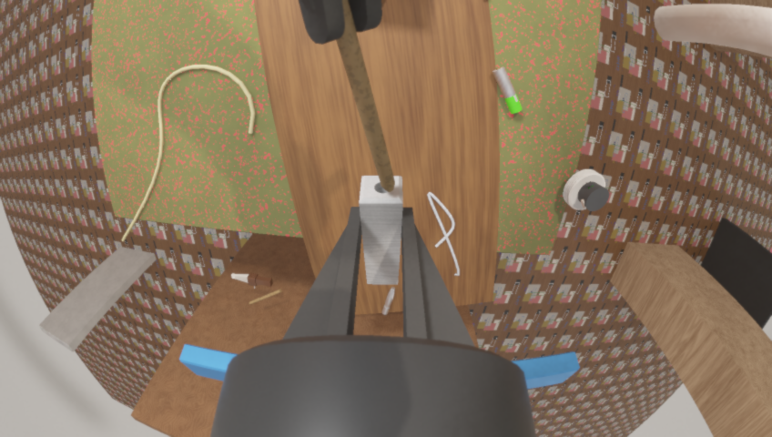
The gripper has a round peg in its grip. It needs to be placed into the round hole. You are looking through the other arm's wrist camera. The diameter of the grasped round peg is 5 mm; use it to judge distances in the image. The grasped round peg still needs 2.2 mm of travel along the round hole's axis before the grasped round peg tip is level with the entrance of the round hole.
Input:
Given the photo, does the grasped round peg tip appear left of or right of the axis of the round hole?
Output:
Right

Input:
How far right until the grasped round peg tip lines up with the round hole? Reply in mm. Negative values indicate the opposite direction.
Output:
-2.4

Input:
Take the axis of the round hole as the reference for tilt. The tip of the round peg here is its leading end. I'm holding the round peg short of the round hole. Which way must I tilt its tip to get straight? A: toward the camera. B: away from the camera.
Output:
A

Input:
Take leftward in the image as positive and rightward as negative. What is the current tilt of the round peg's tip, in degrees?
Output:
-10.5°

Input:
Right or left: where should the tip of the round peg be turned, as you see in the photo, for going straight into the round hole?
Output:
left

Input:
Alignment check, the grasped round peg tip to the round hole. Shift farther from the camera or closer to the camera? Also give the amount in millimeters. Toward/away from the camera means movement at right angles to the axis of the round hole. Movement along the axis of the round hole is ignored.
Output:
3.3 mm farther

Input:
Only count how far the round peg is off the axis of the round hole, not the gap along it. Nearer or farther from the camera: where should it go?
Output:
farther
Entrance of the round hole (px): (382, 187)
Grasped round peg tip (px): (389, 188)
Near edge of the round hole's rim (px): (382, 193)
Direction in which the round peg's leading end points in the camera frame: [0.18, 0.55, 0.81]
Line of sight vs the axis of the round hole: 46.9°
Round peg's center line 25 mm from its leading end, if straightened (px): (390, 128)
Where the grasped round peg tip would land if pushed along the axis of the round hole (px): (389, 193)
